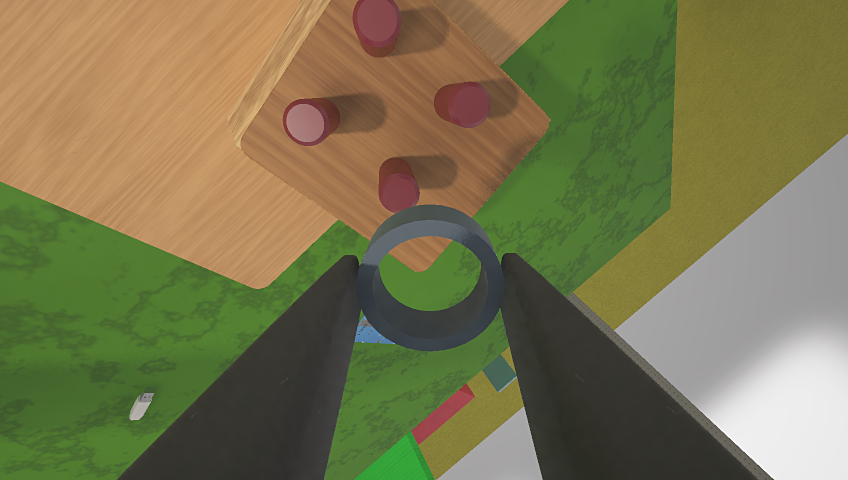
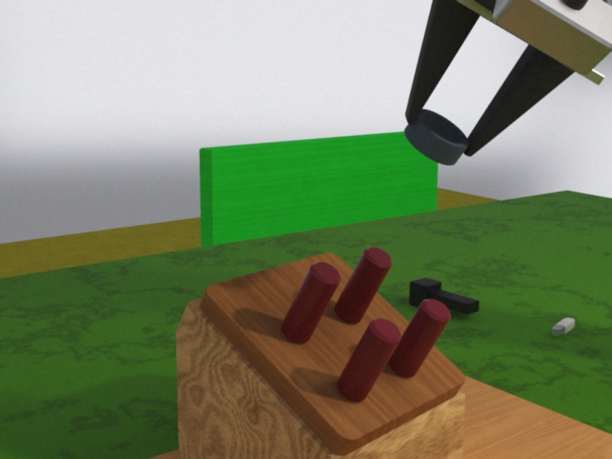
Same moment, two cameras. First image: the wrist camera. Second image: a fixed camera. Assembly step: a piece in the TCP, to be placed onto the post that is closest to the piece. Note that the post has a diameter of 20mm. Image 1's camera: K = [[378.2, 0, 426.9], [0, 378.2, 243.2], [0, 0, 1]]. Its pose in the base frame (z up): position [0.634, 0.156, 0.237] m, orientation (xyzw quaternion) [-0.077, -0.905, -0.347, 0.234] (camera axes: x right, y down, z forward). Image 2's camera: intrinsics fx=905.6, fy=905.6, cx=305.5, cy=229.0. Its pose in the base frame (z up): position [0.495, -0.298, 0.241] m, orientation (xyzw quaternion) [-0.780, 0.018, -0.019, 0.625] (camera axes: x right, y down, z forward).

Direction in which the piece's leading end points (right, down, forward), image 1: [0.00, -0.37, 0.93]
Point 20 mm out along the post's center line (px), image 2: (392, 230)
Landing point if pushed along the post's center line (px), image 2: (372, 252)
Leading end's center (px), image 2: (430, 145)

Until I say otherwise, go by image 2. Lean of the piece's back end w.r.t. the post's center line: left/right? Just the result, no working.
Right

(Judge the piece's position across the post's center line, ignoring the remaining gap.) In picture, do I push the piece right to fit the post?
Yes

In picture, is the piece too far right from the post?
No
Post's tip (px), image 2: (379, 255)
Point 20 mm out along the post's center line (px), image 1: (401, 206)
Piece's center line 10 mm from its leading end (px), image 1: (430, 283)
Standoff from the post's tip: 82.5 mm
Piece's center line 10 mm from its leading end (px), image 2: (439, 132)
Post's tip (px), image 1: (399, 194)
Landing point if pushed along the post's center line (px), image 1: (409, 194)
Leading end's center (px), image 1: (430, 267)

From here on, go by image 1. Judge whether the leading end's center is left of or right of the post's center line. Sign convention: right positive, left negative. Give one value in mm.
+4.6

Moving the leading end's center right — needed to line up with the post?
No
